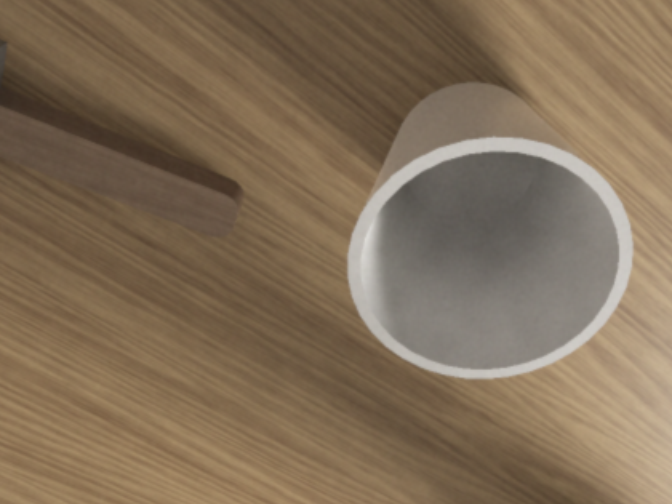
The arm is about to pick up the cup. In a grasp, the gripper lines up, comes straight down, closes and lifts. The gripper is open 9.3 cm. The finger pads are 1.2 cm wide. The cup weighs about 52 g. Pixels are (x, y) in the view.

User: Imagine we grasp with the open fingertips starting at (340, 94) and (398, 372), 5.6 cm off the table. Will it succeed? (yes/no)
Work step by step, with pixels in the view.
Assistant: Way in: clear.
The fingers overlap it by 1.8 cm from their tips.
They meet a corner or a slope.
That's too steep for friction to hold.
Answer: no
